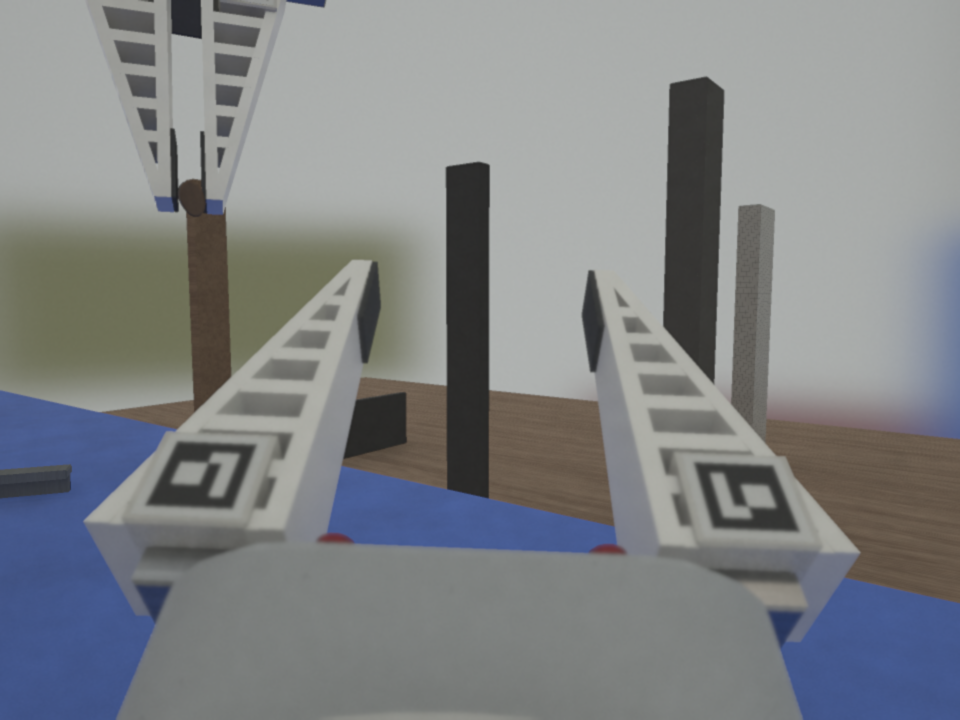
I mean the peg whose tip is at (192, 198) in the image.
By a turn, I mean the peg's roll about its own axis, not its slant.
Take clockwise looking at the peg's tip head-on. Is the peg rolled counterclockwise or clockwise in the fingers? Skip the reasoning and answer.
Counterclockwise
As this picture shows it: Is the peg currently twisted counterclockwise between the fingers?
Yes
